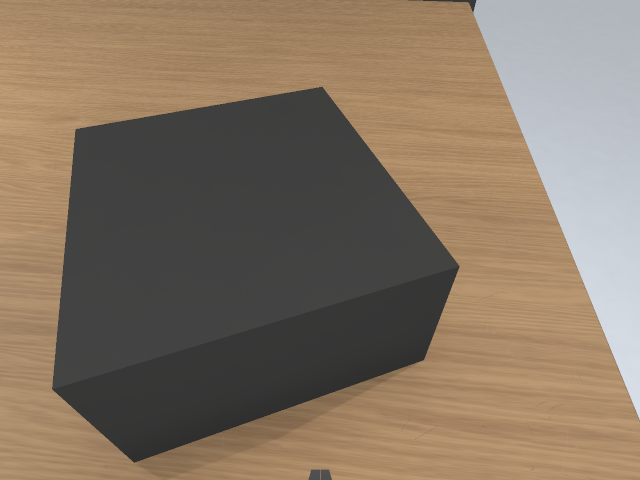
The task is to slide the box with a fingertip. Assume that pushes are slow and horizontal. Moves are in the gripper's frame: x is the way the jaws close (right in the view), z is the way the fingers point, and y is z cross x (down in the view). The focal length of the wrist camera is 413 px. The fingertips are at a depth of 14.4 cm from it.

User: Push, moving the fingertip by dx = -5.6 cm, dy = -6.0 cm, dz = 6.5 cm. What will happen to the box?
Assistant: It slides, and turns clockwise by about 15° (seen from above).

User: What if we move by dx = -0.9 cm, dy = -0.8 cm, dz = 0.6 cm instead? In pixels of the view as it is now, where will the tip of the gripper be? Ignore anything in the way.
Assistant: (293, 445)
